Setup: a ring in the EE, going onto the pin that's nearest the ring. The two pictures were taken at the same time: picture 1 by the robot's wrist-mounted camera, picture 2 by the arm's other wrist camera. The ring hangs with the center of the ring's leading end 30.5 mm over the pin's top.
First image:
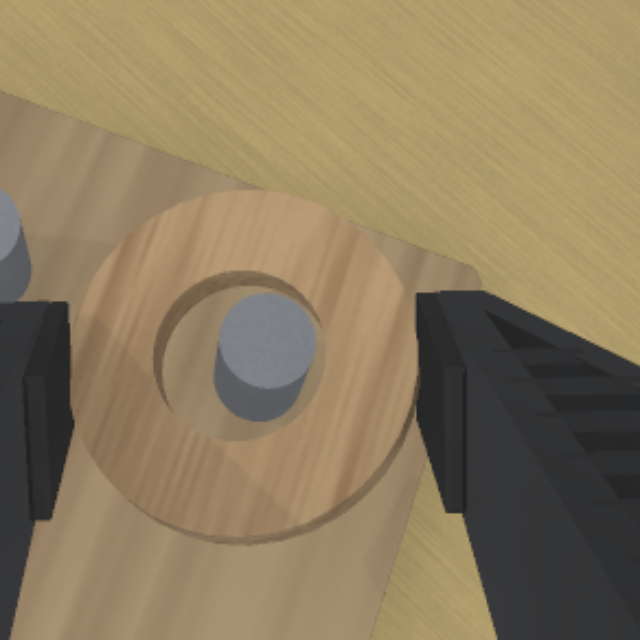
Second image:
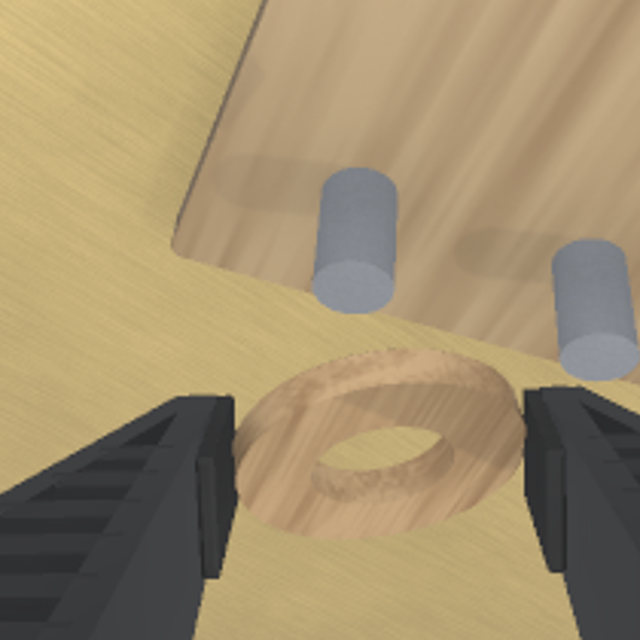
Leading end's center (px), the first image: [245, 367]
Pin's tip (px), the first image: [267, 340]
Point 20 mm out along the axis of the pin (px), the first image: [281, 290]
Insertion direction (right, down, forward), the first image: [-0.02, 0.44, 0.90]
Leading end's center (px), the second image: [376, 432]
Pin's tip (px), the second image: [353, 288]
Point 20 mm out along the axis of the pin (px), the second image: [344, 409]
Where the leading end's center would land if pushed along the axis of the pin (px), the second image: [385, 236]
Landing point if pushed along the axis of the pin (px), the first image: [230, 432]
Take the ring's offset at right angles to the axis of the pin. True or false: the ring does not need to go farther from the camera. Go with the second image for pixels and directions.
False
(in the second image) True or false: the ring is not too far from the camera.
True
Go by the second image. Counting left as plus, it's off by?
-3.9 mm
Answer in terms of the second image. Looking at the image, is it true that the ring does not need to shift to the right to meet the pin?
Yes
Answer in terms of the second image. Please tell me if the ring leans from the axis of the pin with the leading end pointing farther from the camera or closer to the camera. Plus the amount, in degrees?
Closer, 2 deg
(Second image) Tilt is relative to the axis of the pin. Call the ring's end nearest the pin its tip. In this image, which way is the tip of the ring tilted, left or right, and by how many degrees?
Left, 12 degrees
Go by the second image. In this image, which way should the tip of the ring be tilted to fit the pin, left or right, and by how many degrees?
Right, 12 degrees
